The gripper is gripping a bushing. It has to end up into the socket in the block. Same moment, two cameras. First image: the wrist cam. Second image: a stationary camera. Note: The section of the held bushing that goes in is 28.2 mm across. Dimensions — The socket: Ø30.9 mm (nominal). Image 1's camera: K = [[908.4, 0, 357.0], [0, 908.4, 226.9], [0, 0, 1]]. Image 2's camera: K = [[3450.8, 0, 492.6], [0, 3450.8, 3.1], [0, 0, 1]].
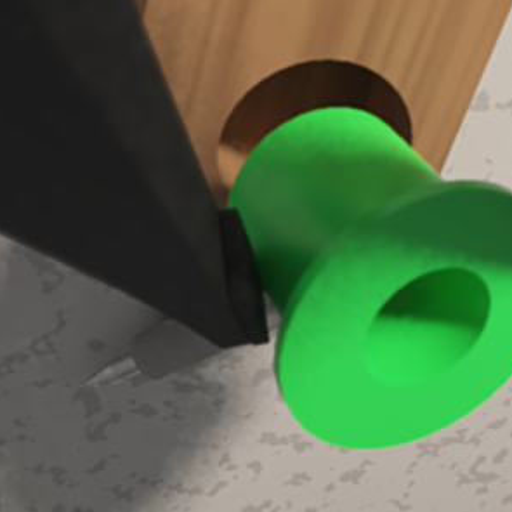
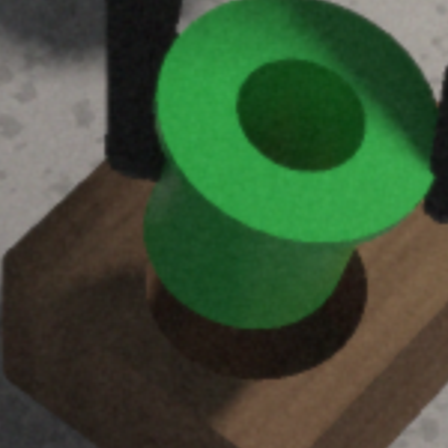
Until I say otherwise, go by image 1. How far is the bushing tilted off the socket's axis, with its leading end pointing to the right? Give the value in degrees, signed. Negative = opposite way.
-11
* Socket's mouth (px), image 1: (317, 151)
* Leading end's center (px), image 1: (320, 197)
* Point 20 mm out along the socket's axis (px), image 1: (350, 224)
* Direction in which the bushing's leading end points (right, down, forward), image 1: [-0.44, -0.51, 0.74]
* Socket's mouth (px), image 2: (257, 285)
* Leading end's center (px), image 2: (244, 238)
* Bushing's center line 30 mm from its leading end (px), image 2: (298, 122)
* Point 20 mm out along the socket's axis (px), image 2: (264, 204)
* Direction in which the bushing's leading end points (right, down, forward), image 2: [-0.29, 0.55, 0.78]
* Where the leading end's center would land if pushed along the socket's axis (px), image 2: (240, 283)
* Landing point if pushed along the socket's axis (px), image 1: (303, 157)

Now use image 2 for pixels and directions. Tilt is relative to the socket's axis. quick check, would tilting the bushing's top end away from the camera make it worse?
no

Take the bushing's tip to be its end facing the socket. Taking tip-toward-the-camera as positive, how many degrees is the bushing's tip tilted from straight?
-2 degrees
